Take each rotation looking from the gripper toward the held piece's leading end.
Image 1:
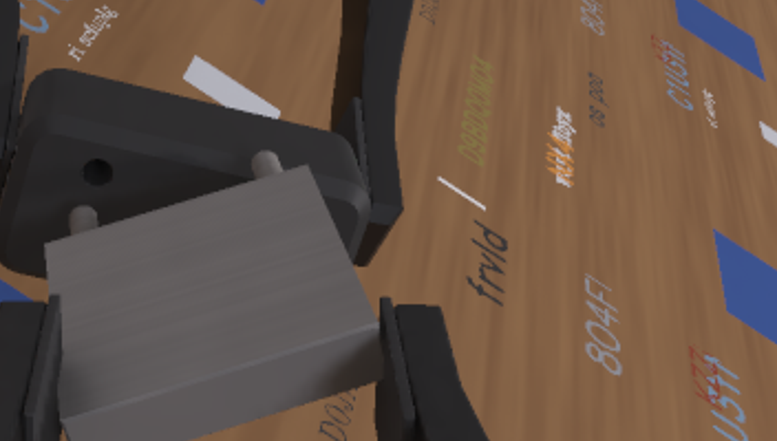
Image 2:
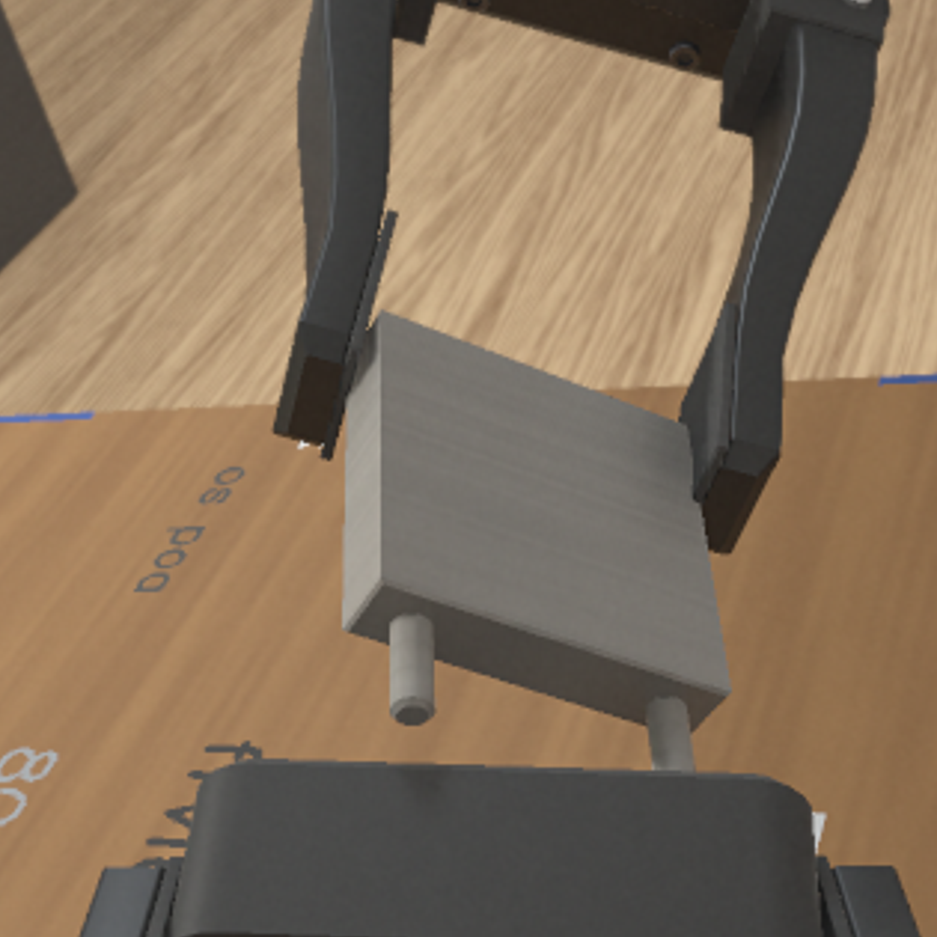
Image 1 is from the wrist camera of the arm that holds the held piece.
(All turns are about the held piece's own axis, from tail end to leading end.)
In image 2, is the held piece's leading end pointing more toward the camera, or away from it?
toward

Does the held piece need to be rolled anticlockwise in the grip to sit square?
no
